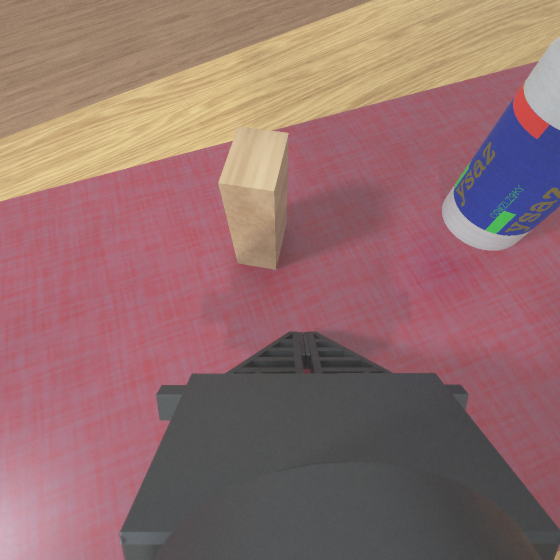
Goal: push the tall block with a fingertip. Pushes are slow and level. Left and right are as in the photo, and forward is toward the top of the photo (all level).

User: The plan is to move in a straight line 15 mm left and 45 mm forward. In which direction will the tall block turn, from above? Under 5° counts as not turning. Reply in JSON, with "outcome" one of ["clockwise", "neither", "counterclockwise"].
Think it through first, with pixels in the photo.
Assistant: The push goes from (302, 338) to (270, 253).
In the photo, it goes mostly up.
The center of mass is at (259, 207). Projected to the push's height, it's at (261, 232).
The push's line passes through the center of mass.
Pushing up, through the center of mass, slides it with almost no turn.
Answer: {"outcome": "neither"}

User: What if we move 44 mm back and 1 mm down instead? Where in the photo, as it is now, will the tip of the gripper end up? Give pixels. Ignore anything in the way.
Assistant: (305, 446)

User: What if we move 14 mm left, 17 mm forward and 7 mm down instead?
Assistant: (272, 309)

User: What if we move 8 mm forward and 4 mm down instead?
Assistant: (302, 325)
